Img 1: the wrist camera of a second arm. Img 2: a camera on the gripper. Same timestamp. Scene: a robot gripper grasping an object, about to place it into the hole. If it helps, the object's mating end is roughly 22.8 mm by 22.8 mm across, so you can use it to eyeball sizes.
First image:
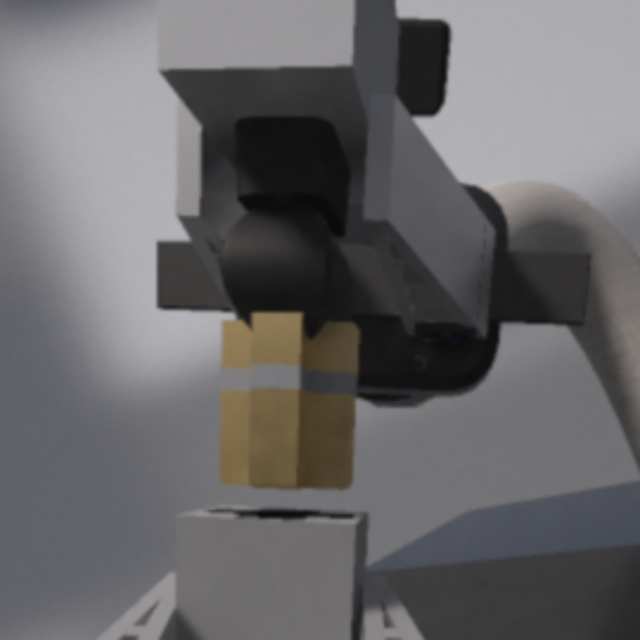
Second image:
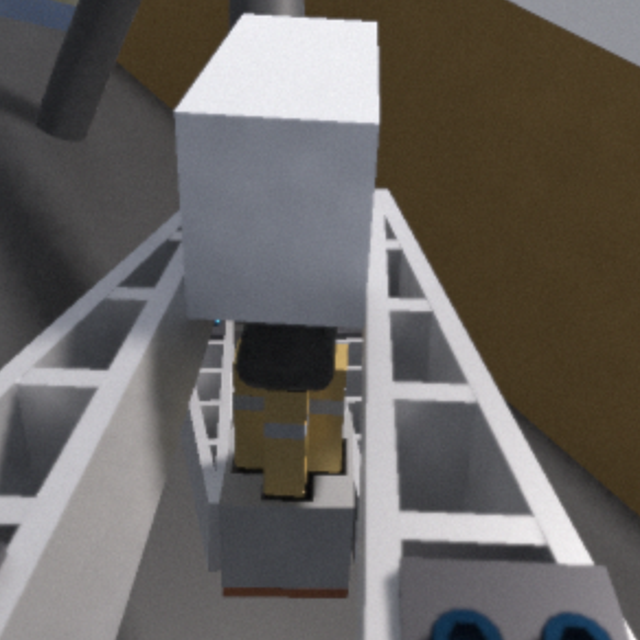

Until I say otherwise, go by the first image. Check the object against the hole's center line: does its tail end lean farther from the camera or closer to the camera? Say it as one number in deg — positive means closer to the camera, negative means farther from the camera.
0
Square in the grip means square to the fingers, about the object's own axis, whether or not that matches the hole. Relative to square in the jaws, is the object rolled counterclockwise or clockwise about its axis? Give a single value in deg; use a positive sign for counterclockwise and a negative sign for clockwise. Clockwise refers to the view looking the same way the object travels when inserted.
0
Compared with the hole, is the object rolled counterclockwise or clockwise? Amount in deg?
clockwise, 2°
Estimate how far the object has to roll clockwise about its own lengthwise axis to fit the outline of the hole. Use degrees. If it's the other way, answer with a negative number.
-2
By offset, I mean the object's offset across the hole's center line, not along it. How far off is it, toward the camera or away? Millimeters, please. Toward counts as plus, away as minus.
-5 mm
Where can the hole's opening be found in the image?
(281, 513)
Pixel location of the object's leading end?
(286, 486)
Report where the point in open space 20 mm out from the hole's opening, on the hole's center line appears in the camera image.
(284, 397)
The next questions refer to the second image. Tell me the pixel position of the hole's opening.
(290, 455)
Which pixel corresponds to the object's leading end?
(289, 456)
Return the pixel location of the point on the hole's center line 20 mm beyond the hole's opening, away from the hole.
(291, 387)
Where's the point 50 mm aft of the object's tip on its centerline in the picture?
(293, 261)
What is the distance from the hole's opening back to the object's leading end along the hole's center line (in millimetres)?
5 mm
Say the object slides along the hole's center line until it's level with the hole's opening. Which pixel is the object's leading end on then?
(289, 471)
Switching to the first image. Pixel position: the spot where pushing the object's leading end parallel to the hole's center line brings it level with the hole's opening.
(286, 512)
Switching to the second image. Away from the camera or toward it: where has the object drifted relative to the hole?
Toward it
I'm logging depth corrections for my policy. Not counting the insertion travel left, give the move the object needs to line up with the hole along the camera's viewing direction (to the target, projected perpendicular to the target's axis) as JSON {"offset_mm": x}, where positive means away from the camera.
{"offset_mm": 5}
